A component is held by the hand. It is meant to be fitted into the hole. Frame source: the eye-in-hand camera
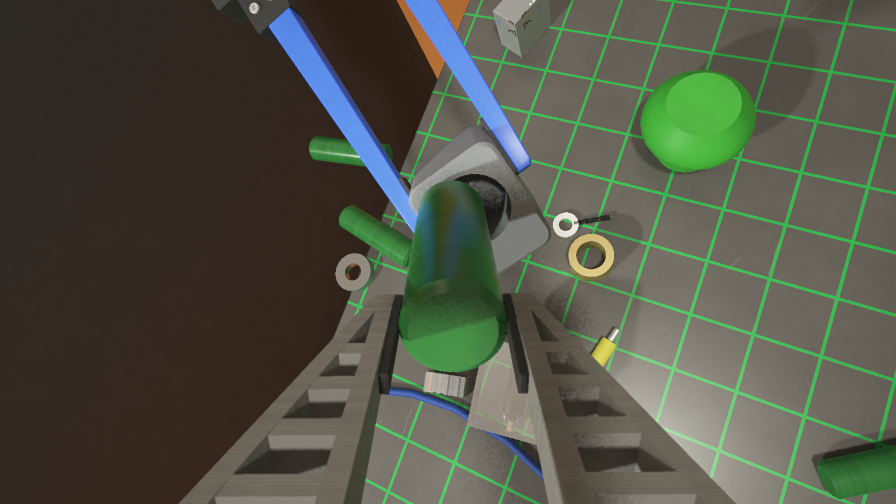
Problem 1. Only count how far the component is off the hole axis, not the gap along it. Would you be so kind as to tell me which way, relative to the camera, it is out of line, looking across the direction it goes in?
Toward the camera
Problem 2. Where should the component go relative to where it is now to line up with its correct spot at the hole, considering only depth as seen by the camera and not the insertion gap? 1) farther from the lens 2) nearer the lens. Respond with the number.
1
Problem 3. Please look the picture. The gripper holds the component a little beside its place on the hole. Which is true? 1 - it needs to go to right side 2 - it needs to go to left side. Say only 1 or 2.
1
